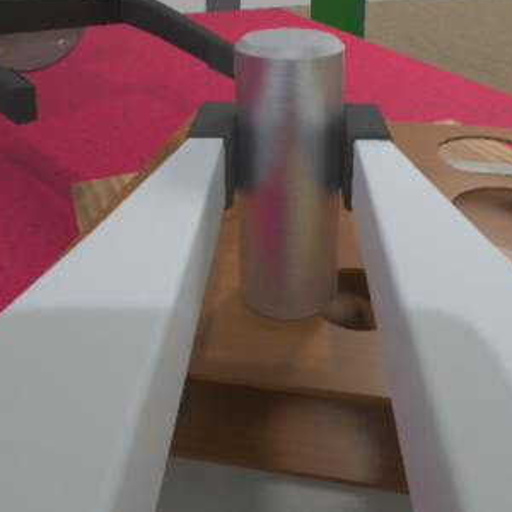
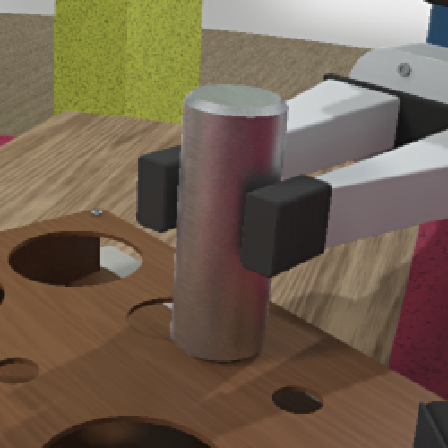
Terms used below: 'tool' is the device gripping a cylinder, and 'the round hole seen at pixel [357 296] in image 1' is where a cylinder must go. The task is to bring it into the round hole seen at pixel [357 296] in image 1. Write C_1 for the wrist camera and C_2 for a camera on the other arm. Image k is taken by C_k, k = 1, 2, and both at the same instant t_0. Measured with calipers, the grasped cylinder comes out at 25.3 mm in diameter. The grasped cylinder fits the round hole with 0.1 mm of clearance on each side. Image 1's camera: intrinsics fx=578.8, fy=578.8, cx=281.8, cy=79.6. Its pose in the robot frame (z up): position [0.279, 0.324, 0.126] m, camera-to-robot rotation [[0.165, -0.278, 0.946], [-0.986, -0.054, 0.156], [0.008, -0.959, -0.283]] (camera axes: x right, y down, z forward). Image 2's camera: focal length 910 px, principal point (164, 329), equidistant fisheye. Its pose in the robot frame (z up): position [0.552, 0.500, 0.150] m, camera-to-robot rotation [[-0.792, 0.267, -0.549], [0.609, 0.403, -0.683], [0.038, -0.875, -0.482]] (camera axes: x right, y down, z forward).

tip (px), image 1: (288, 292)
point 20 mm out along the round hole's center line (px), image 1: (360, 228)
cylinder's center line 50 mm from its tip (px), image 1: (289, 112)
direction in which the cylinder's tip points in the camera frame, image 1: [0.00, 0.96, 0.28]
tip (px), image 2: (217, 342)
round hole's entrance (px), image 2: (171, 318)
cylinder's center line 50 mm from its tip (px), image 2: (231, 165)
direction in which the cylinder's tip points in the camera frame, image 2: [-0.04, 0.87, 0.48]
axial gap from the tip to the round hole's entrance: 0.2 mm
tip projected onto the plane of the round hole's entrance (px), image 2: (217, 343)
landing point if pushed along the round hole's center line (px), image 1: (288, 292)
